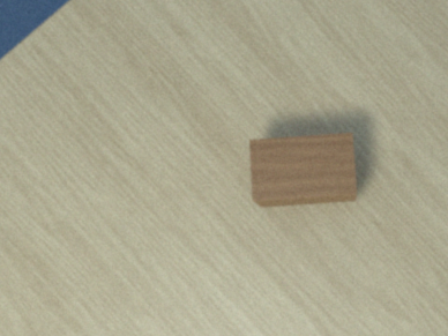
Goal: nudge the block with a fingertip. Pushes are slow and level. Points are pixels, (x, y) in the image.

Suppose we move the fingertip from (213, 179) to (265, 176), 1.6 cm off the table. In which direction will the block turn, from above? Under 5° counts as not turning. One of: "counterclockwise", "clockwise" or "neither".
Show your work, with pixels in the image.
In the image, it goes mostly right.
The center of mass is at (305, 171).
The push's line passes through the center of mass.
Pushing right, through the center of mass, slides it with almost no turn.
Answer: neither
